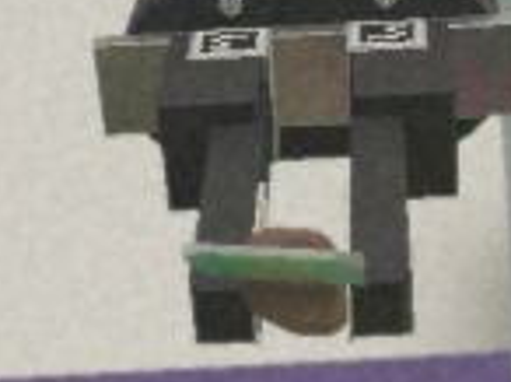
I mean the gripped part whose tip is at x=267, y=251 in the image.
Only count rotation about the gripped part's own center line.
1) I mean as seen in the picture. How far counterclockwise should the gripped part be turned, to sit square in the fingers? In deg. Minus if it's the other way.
+6
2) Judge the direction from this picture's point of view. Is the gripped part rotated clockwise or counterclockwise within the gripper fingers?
Clockwise
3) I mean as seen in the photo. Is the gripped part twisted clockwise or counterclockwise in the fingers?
Clockwise
